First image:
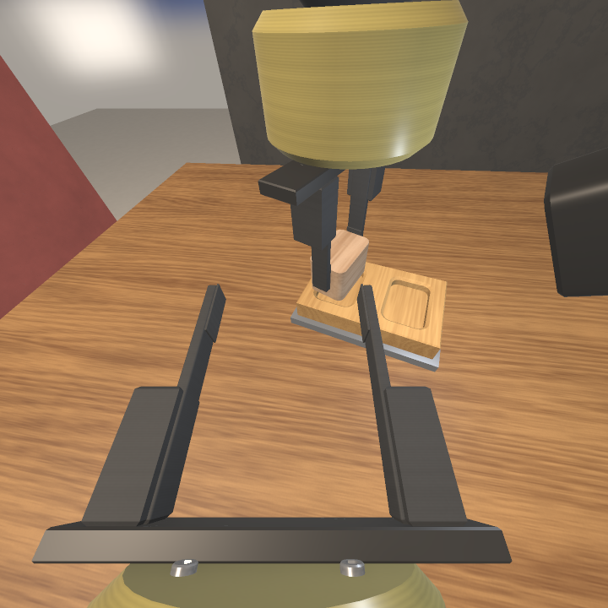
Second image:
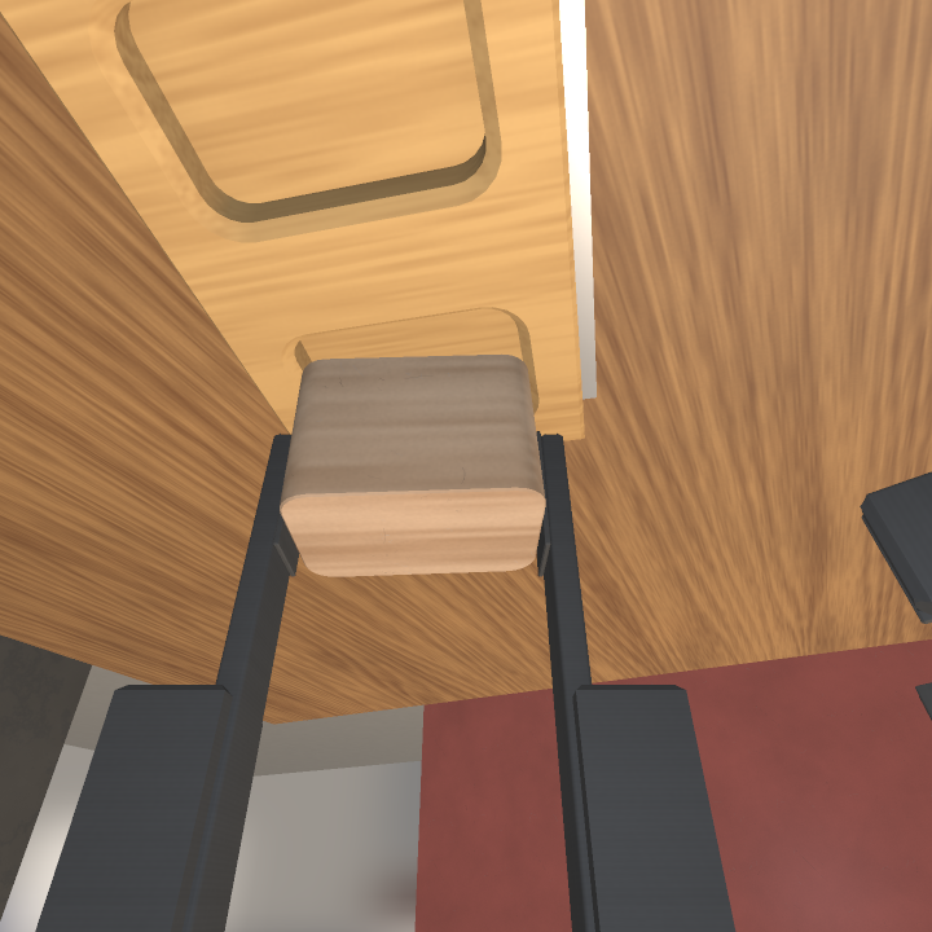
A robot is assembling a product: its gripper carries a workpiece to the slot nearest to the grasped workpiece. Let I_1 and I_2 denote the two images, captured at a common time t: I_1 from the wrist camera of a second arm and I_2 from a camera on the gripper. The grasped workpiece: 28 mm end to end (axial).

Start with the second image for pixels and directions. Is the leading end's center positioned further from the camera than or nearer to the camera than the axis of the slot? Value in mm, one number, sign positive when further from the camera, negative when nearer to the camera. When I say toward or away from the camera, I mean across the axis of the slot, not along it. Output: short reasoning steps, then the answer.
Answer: The second image: leading end at (418, 407), slot at (415, 385)
The first image: leading end at (338, 278), slot at (340, 282)
Let g be the gap along the axis, d the offset away from the second image's camera, and s the offset to the right in the second image
s ≈ 0.9 mm
In the second image it looks 4.0 mm out along the axis: 0.73 g + 0.68 d = 4.0
In the first image it looks -1.9 mm across the axis (right is positive): -0.84 d - 0.54 s = -1.9
Solving: g = 3.9 mm, d = 1.7 mm
Answer: 1.7
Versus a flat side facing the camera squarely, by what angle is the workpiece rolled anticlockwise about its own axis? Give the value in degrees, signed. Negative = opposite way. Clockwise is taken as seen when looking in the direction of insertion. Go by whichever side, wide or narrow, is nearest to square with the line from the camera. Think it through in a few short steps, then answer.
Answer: Across its leading end, its midline runs from (312, 410) to (524, 404)
Square to the camera, that would run from (311, 405) to (523, 409)
So it's rolled about 4° anticlockwise
Answer: 4
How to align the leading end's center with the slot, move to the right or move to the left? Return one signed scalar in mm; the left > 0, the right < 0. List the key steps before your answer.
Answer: Leading end at (418, 407), slot at (415, 385)
Gap along the axis ≈ 3.9 mm
Pushed straight in, it lands at (419, 391)
Its miss has a component of 4.8 px to the right
Scale that way ≈ 5.29 px/mm
Offset = 4.8 / 5.29 = 0.9 mm
Answer: 0.9
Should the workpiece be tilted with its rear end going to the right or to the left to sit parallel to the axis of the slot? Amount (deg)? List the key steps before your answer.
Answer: Leading end at (418, 407)
20 mm back along its center line: (417, 496)
If it were straight, that would be at (413, 496)
The difference has a component of 4.4 px to the right
At about 5.97 px/mm, that's 4.4 / 5.97 = 0.7 mm
Its rear end leans asin(0.7 / 20) = 2° that way, so its leading end points to the left
Answer: 2° left
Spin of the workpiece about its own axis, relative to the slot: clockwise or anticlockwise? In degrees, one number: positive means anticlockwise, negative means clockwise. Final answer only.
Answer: -11
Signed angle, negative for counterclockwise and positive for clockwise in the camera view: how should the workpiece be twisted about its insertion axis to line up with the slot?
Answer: -11°
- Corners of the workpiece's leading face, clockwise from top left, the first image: (336, 256), (366, 268), (340, 303), (309, 288)
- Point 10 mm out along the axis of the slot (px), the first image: (341, 272)
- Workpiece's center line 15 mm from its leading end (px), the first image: (339, 263)
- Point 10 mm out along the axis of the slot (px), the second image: (412, 426)
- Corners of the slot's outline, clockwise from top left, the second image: (282, 347), (514, 312), (531, 418), (338, 442)
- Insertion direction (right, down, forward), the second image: [0.00, -0.81, 0.58]
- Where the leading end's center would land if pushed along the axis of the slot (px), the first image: (338, 281)
